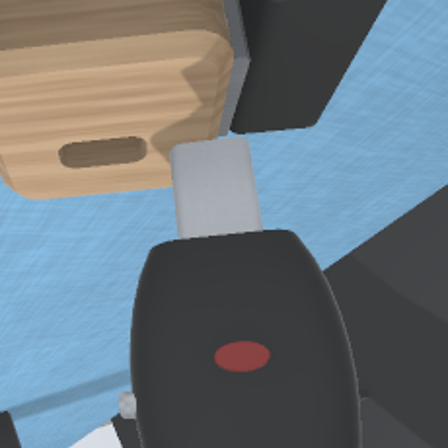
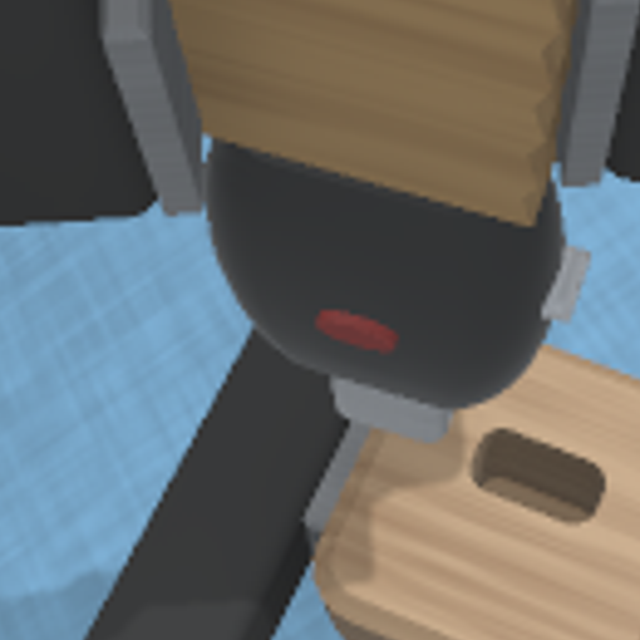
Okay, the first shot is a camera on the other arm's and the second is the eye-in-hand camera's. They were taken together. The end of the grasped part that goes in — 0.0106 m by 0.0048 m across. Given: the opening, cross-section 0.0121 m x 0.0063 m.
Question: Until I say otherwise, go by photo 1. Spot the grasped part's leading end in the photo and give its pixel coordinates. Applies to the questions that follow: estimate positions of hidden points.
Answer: [208, 149]

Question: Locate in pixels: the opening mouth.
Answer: [103, 153]

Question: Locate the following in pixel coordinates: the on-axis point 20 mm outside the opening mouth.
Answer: [115, 289]

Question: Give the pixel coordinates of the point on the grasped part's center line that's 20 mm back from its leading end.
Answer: [226, 287]

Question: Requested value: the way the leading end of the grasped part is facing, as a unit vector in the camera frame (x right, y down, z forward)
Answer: [-0.05, -0.93, 0.35]

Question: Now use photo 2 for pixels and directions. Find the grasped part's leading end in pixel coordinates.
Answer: [394, 408]

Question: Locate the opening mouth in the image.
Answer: [537, 476]

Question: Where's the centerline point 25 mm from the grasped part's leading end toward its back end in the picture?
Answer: [387, 286]

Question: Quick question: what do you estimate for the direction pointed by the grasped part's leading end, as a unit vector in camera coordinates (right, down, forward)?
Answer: [0.06, 0.28, 0.96]

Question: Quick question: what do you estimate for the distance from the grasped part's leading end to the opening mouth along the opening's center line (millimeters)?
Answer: 0.6

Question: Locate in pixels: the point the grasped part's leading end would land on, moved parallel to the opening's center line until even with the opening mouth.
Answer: [394, 410]

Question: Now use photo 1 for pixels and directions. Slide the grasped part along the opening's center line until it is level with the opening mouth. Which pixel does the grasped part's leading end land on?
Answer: [207, 145]

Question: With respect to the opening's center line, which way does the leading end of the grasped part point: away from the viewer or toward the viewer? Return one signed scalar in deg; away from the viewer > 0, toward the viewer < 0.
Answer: -1.2

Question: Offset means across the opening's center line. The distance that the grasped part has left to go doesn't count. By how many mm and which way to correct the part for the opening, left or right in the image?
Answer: 14.2 mm left

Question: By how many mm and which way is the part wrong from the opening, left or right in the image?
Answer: 14.2 mm right

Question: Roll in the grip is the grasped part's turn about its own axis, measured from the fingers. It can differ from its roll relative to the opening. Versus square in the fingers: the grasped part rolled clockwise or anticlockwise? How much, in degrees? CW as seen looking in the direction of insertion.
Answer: 22.1 degrees clockwise

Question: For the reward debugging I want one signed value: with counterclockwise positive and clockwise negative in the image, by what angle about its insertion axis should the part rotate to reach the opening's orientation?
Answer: -5.1°

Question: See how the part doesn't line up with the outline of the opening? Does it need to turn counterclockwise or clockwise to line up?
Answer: clockwise
